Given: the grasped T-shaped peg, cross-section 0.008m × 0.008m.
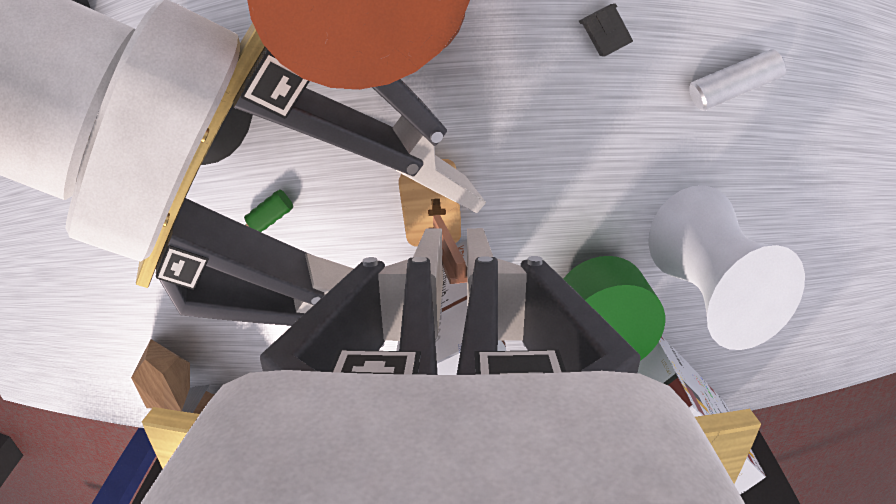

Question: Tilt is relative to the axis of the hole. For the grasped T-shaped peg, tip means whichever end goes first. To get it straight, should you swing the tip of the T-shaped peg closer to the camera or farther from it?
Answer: closer
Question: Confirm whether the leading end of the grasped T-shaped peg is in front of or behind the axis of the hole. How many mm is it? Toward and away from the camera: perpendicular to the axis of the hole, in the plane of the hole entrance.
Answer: in front, 1.3 mm
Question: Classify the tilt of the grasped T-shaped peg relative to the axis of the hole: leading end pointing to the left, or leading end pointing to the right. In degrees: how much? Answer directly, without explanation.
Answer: left, 11°
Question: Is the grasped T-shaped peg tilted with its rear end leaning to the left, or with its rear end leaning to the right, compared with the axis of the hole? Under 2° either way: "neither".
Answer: right
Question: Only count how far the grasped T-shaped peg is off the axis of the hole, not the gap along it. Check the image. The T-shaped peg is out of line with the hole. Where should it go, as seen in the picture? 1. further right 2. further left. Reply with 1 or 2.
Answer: 2
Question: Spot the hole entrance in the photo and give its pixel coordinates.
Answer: (436, 207)
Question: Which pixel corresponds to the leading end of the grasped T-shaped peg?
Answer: (436, 223)
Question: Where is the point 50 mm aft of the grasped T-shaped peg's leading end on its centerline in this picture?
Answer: (457, 266)
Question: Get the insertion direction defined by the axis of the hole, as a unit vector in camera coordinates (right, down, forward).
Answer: [0.02, -0.44, 0.90]
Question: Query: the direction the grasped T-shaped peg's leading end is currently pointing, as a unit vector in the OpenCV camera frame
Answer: [-0.17, -0.37, 0.91]
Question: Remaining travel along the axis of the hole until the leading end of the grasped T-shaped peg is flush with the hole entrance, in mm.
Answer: 23.9 mm
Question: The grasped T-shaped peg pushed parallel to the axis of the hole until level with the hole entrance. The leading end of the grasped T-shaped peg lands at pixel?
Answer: (438, 205)
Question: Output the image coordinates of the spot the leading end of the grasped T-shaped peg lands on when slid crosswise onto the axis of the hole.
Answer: (433, 225)
